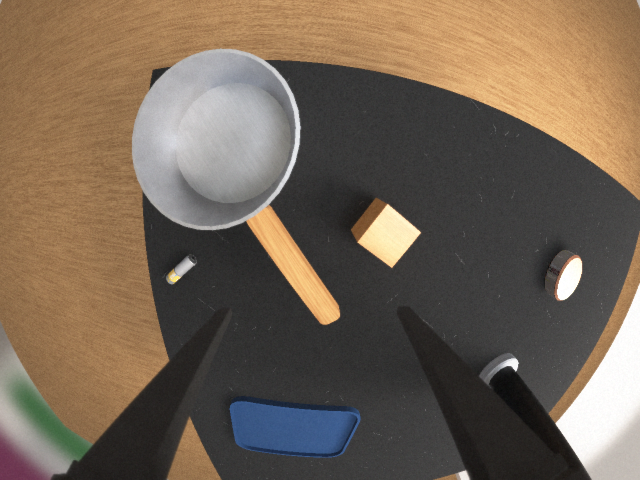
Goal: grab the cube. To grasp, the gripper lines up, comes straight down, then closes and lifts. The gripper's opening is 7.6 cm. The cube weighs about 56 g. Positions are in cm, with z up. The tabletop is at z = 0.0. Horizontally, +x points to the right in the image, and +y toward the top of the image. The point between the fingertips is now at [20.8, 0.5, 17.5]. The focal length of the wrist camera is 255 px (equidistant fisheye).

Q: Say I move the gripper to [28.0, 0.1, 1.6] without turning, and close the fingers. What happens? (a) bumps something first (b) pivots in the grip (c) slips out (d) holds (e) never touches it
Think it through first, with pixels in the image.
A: Open fingertips: [346, 229] and [414, 230]
Their height above the table: 1.6 cm
Way in: clear.
The fingers overlap it by 2.9 cm from their tips.
Width at the pads: 6.0 cm
Once gripped, the pads press on it about 25° from head-on.
Weight: about 56 g
Center of mass: [384, 231], 0.2 cm horizontally from the middle of where it's gripped
The pads can hold that.
Answer: d
